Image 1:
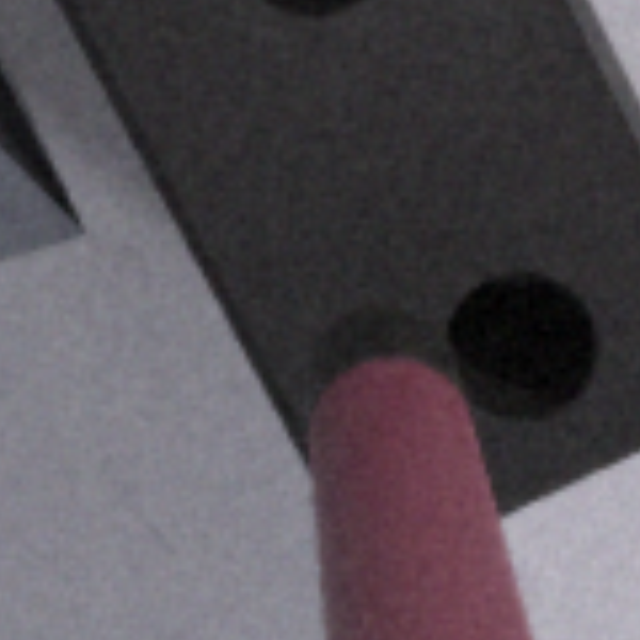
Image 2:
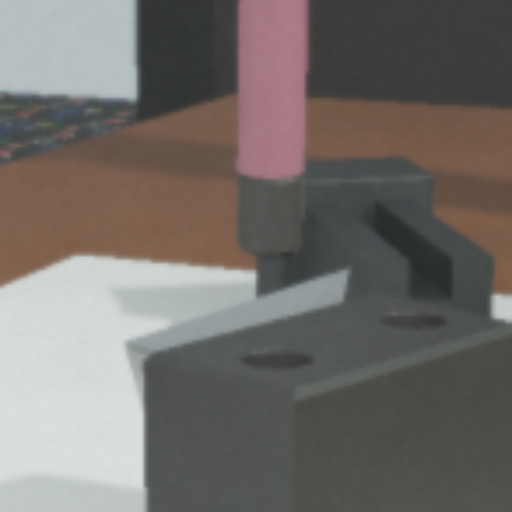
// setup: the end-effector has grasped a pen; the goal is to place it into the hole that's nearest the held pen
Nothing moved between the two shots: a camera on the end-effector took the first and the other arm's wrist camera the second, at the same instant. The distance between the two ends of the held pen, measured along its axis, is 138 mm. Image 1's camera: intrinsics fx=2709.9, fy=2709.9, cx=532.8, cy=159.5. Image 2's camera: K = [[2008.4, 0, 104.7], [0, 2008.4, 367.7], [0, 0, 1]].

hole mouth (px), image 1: [519, 348]
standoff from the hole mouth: 16.0 mm
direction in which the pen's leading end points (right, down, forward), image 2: [0.01, 0.93, 0.36]
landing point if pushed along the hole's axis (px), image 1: [387, 318]
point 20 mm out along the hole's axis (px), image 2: [277, 238]
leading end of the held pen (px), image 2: [269, 249]
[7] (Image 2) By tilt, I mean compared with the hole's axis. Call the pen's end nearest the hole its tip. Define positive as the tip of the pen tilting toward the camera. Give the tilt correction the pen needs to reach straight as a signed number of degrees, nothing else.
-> 6
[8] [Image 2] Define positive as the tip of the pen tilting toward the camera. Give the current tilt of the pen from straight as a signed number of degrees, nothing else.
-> -6
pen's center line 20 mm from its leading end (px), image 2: [271, 131]
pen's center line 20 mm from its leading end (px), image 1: [396, 469]
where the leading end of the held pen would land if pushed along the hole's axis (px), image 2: [268, 342]
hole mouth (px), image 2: [276, 358]
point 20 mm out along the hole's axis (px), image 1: [521, 425]
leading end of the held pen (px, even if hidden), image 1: [379, 376]
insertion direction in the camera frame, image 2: [0.02, 0.96, 0.27]
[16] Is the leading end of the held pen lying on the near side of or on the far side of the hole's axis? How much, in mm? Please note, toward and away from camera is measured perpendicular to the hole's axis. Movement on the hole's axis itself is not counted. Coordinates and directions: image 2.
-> 10.2 mm to the far side
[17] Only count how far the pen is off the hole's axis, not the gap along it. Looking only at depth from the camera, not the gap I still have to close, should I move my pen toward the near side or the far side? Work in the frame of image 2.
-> Toward the near side.
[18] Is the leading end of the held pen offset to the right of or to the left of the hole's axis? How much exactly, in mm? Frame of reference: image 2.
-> 1.3 mm left
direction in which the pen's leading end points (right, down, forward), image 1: [-0.11, -0.21, 0.97]
